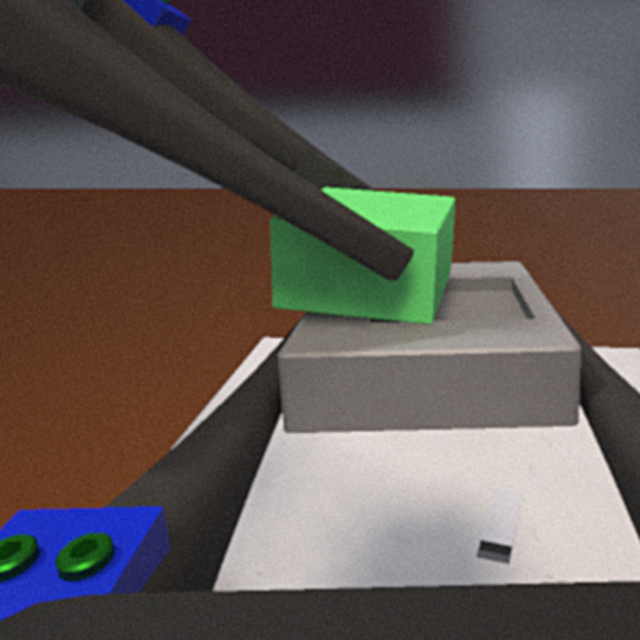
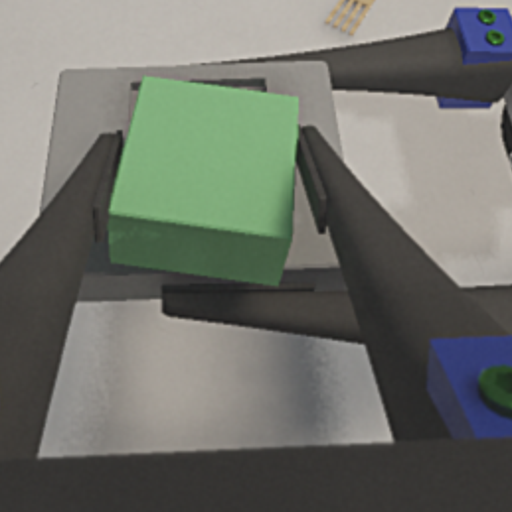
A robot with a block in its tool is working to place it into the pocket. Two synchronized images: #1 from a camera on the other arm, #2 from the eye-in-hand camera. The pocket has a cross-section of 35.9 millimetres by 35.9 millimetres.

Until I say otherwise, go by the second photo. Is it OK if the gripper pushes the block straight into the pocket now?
No. Swing the block's tail end 5 degrees left and 4 degrees to the near side, pivoting on its leading end. Turn it 9 degrees counterclockwise, as seen from its tail end. Move the block 19.2 mm to the far side. Then slide it straight in.
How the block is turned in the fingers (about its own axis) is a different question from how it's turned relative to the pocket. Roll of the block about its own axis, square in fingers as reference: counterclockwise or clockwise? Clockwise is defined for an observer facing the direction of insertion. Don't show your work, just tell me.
clockwise
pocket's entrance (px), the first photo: (449,297)
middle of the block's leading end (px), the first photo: (371,288)
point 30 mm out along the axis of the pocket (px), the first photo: (447,175)
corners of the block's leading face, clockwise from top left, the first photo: (275,308), (325,261), (449,272), (430,324)
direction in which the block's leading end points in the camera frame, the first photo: [-0.05, 0.96, 0.27]
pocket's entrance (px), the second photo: (199,137)
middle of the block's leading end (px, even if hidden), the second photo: (204,202)
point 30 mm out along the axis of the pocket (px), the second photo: (194,62)
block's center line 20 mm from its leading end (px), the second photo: (210,150)
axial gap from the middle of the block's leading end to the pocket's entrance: 2.9 mm
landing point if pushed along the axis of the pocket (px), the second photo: (205,208)
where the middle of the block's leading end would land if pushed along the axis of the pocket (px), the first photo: (371,300)
